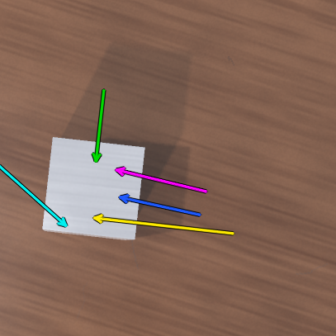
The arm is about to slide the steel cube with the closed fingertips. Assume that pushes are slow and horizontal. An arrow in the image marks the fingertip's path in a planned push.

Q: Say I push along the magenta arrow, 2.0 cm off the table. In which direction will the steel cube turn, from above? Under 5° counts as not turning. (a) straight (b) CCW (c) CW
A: b
